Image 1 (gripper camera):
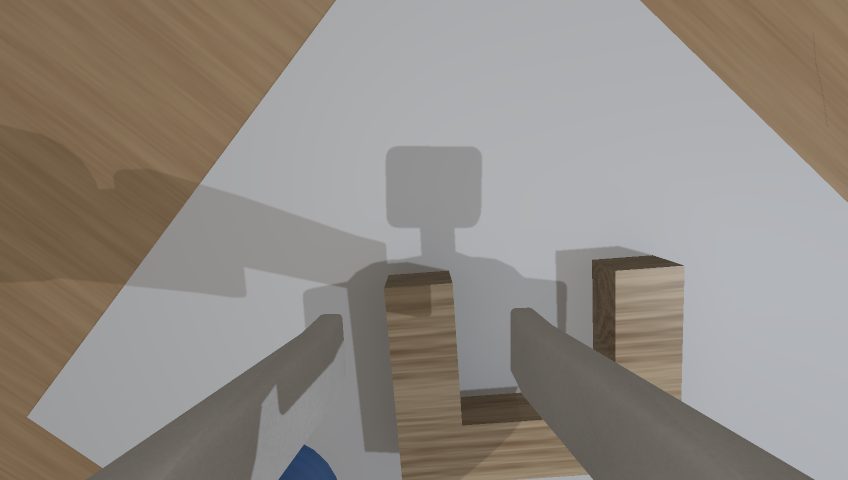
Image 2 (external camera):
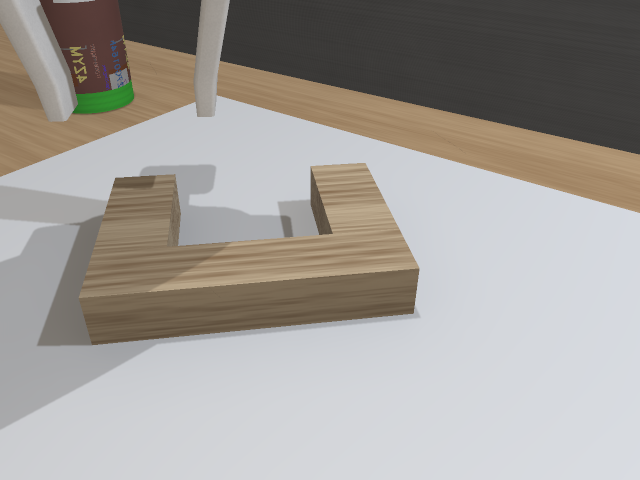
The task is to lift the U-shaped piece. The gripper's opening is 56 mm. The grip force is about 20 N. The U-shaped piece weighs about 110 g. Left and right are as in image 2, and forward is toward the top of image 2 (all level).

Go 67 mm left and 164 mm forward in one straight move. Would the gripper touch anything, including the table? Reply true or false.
true
